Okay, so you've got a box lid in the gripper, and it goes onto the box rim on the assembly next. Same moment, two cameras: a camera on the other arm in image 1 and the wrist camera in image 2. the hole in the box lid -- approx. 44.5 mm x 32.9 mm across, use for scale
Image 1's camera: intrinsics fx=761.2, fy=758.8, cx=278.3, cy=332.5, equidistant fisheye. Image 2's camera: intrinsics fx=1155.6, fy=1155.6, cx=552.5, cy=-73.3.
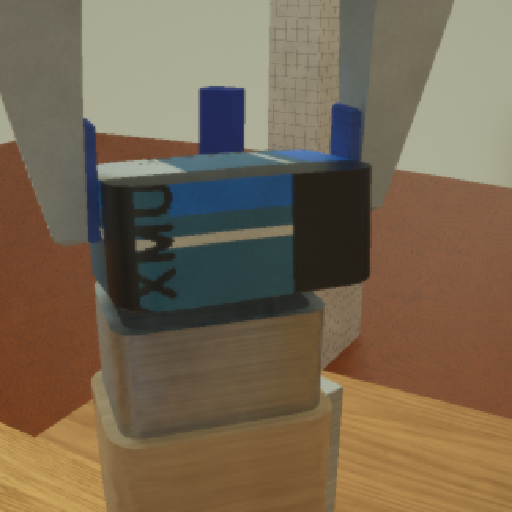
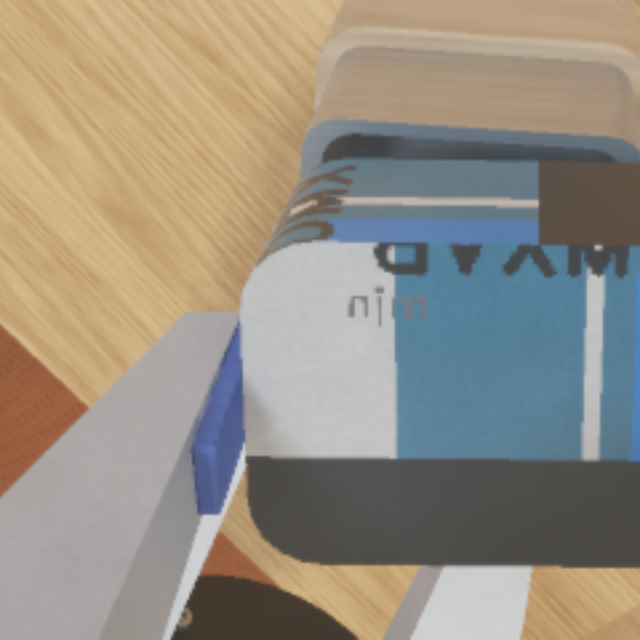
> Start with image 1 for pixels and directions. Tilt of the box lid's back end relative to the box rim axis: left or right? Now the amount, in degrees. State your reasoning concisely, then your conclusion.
Leading end at [226, 273]
20 mm back along its center line: [223, 171]
If it were straight, that would be at [226, 173]
The difference has a component of 3.3 px left
At about 5.32 px/mm, that's 3.3 / 5.32 = 0.6 mm
Its back end leans asin(0.6 / 20) = 2° that way, so its leading end points right
Final answer: Left, 2°
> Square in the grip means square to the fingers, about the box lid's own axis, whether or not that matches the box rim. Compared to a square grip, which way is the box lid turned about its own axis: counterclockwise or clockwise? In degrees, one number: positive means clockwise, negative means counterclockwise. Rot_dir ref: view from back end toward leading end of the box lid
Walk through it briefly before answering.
Across its leading end, its midline runs from [102, 289] to [338, 258]
Square in the fingers, that would run from [102, 290] to [338, 258]
So it's rolled about 0°
Final answer: 0
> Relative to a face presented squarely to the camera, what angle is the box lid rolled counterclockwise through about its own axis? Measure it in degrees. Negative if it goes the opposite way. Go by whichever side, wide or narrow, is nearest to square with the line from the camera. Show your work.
Across its leading end, its midline runs from [102, 289] to [338, 258]
Square to the camera, that would run from [102, 278] to [351, 268]
So it's rolled about 19° counterclockwise
Final answer: 19
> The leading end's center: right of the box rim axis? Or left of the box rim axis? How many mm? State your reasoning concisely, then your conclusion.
Leading end at [226, 273], box rim at [205, 293]
Gap along the axis ≈ 6.0 mm
Pushed straight on, it lands at [227, 301]
Its miss has a component of 21.8 px right
Scale that way ≈ 4.98 px/mm
Offset = 21.8 / 4.98 = 4.4 mm
Final answer: Right, 4.4 mm
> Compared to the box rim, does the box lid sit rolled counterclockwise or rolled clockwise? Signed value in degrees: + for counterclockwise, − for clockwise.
3
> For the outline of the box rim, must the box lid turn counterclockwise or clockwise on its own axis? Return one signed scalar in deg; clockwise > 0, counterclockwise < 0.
3
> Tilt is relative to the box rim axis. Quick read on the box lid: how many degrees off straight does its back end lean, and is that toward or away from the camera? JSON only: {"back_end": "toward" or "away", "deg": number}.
{"back_end": "away", "deg": 5}
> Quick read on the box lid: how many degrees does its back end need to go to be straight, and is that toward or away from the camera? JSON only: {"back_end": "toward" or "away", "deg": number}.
{"back_end": "toward", "deg": 5}
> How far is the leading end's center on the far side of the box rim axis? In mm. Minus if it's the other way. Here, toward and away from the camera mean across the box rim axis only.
-4.2
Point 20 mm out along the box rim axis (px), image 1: [203, 198]
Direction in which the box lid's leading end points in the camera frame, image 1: [0.02, 0.94, 0.34]
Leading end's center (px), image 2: [489, 303]
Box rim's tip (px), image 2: [469, 238]
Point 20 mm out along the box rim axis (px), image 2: [457, 339]
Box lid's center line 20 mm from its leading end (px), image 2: [480, 402]
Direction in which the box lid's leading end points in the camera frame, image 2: [-0.01, -0.20, 0.98]
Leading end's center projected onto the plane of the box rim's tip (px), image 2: [491, 275]
